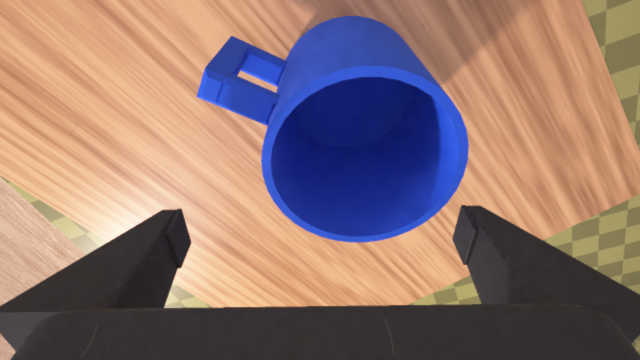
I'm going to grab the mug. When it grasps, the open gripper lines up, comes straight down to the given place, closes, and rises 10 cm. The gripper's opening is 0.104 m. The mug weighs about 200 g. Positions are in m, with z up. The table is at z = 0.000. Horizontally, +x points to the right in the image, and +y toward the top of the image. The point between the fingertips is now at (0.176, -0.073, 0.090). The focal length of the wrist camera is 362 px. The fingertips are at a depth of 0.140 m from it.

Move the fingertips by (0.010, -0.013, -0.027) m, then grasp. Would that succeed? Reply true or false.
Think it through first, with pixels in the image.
Open fingertips: (231, 208) and (453, 206)
Their height above the table: 0.063 m
Way in: clear.
The fingers overlap it by 0.018 m from their tips.
They meet a corner or a slope.
That's too steep for friction to hold.
Answer: false
